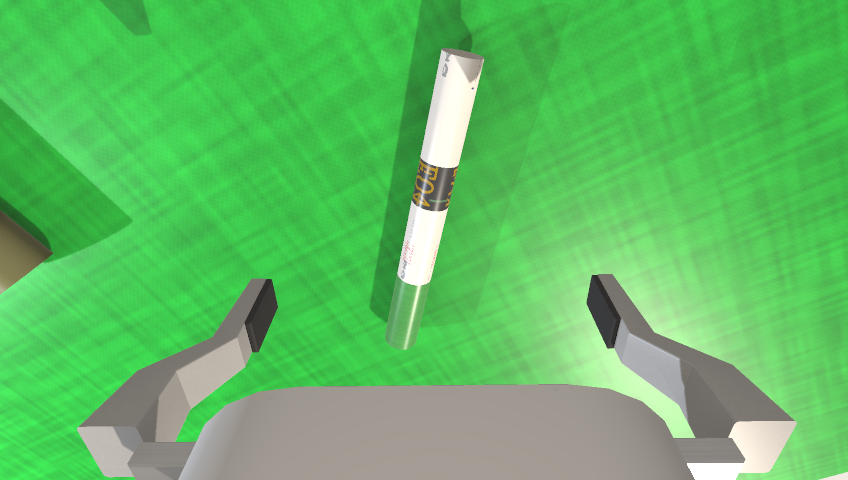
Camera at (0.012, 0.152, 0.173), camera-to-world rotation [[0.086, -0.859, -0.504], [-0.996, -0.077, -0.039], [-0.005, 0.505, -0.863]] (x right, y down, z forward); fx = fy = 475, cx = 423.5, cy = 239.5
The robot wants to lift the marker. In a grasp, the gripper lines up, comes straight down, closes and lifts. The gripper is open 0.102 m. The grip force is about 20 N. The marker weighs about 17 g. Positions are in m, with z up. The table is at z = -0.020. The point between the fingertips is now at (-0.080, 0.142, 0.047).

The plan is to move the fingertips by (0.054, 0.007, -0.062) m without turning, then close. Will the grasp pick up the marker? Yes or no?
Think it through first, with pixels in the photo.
Open fingertips: (292, 80) and (560, 75)
Their height above the table: 0.005 m
Way in: clear.
The fingers overlap it by 0.011 m from their tips.
Width at the pads: 0.016 m
Once gripped, the pads press on it head-on.
Weight: about 17 g
Center of mass: (426, 220), 0.061 m horizontally from the middle of where it's gripped
The pads can hold that.
Answer: Yes
